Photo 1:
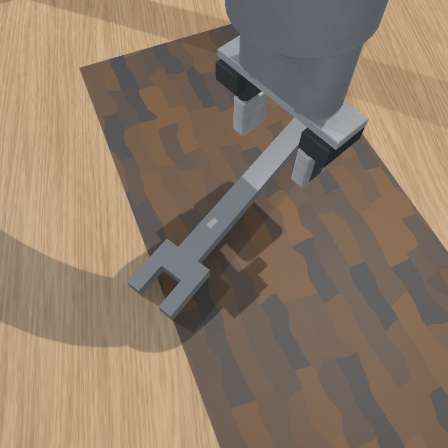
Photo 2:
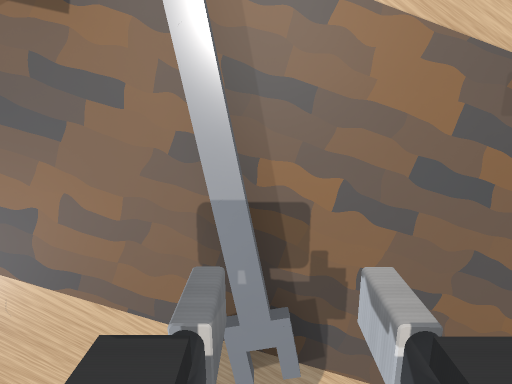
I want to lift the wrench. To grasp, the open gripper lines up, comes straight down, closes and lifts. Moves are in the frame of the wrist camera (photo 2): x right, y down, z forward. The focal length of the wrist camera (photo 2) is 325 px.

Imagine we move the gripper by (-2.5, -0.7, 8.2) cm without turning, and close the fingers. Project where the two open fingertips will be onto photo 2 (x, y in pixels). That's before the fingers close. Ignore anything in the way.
(195, 238) and (271, 238)

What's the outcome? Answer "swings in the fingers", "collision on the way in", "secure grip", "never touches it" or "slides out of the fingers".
never touches it
